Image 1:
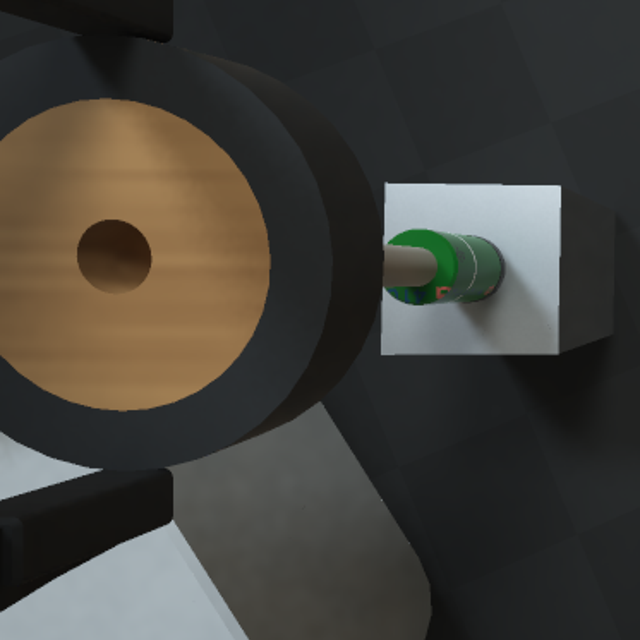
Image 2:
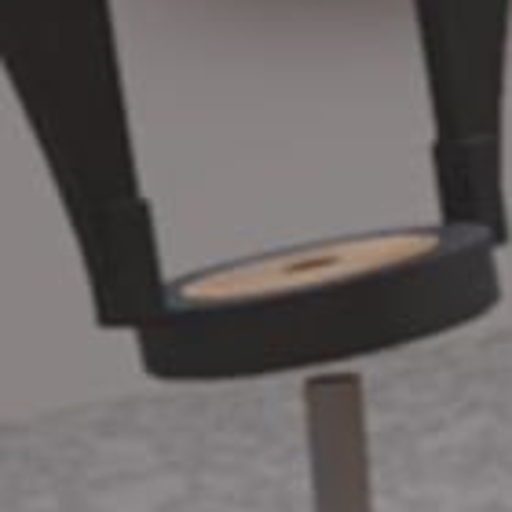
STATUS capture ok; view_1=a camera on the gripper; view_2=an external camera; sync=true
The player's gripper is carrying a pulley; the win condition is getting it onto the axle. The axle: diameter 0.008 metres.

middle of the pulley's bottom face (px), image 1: (194, 251)
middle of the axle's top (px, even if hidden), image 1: (242, 260)
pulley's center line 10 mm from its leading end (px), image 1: (115, 256)
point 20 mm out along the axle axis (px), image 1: (104, 254)
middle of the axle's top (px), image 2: (332, 378)
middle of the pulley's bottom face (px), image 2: (326, 335)
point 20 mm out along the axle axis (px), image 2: (320, 234)
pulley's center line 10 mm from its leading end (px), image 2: (311, 265)
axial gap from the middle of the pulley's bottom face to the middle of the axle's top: 5.6 mm
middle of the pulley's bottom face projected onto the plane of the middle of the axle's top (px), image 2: (329, 375)
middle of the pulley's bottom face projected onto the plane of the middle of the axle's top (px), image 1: (227, 253)

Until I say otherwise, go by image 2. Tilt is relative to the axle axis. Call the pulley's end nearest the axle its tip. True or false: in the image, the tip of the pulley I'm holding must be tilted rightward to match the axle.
False

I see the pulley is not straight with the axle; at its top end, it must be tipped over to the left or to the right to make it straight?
It must be tipped to the right.

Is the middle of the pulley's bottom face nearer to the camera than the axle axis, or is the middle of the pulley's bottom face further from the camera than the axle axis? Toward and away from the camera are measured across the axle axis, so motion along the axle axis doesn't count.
further

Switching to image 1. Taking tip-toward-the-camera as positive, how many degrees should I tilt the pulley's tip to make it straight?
-5 degrees
